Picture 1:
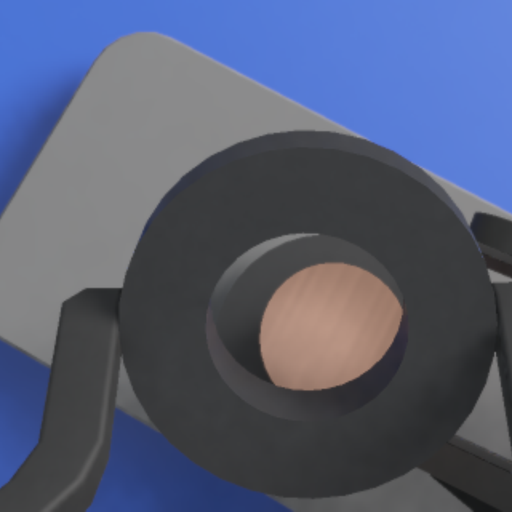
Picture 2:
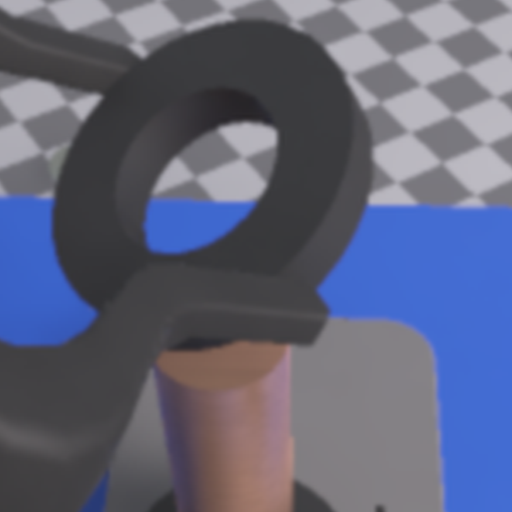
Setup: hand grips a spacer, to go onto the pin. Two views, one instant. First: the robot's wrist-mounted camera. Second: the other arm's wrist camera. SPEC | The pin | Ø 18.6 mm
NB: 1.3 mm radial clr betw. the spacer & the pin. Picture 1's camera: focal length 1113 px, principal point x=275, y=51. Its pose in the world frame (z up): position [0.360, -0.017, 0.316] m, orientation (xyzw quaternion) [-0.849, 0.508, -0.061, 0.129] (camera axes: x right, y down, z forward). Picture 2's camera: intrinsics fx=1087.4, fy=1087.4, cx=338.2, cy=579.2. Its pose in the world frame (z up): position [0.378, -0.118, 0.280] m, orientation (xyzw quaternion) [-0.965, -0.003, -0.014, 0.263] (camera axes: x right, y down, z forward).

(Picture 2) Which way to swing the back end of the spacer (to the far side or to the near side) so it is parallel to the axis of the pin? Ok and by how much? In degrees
Far side, 11°

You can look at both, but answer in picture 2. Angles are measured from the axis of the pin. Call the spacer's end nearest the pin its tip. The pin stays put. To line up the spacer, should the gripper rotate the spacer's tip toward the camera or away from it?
Rotate the tip 11° toward the camera.

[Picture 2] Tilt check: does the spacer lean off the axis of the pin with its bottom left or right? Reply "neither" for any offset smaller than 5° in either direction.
Right

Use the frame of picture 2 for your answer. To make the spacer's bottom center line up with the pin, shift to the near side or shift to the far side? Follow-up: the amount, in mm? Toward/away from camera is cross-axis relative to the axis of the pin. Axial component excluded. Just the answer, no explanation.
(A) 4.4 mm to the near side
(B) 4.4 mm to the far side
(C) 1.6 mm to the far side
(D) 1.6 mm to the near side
A

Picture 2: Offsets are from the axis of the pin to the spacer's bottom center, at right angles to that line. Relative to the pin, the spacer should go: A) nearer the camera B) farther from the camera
A
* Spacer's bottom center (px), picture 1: x=306, y=302
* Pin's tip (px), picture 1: x=334, y=338
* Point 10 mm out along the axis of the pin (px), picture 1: x=336, y=335
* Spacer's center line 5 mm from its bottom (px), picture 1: x=306, y=322
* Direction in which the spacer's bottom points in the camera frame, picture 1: [0.02, -0.21, 0.98]
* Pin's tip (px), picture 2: x=219, y=336
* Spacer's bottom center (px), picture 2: x=221, y=201
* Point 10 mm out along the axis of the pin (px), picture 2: x=213, y=279
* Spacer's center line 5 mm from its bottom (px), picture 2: x=200, y=177
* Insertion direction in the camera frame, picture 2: [-0.03, 0.51, 0.86]
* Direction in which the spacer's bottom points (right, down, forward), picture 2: [0.39, 0.26, 0.88]
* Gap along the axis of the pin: 18.3 mm
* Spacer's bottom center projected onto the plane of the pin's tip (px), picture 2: x=230, y=311
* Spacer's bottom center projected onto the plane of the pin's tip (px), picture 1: x=306, y=311
